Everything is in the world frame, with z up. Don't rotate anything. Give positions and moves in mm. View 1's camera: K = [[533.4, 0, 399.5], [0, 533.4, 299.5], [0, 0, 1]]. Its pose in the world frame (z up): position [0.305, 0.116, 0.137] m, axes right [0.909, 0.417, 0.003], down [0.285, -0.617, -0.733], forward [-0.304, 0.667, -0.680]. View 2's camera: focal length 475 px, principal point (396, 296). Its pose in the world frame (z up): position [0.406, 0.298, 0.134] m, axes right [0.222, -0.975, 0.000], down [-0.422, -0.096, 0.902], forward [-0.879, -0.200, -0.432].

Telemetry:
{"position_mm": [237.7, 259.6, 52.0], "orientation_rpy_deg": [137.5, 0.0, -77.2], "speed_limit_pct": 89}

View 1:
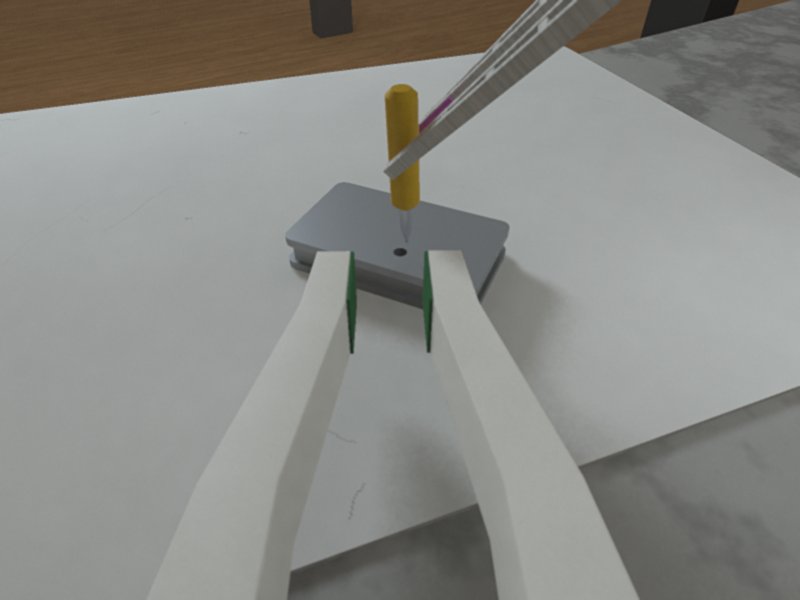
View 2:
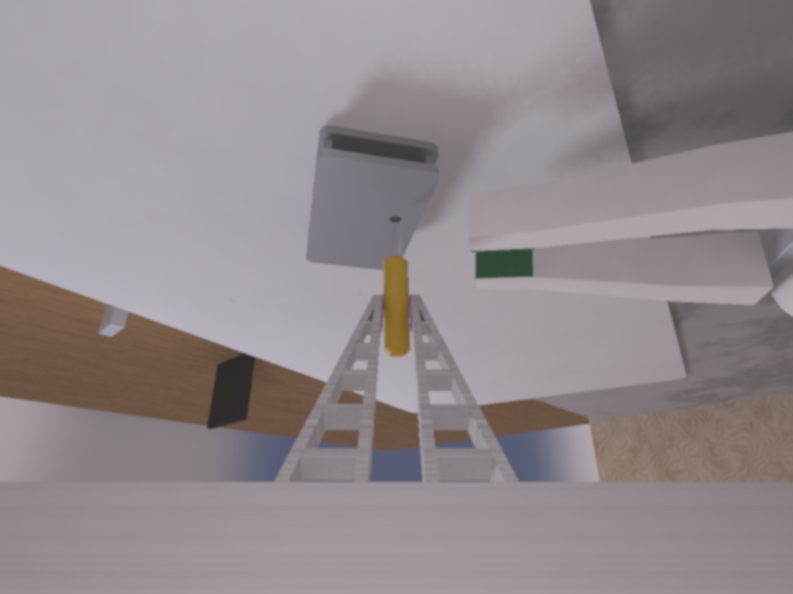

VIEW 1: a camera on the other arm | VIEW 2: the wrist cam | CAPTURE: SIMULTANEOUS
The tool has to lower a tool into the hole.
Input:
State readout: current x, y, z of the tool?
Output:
[237.7, 259.6, 52.0]
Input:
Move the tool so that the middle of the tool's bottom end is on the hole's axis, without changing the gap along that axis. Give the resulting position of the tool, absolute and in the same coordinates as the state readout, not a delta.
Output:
[235.2, 259.0, 52.0]
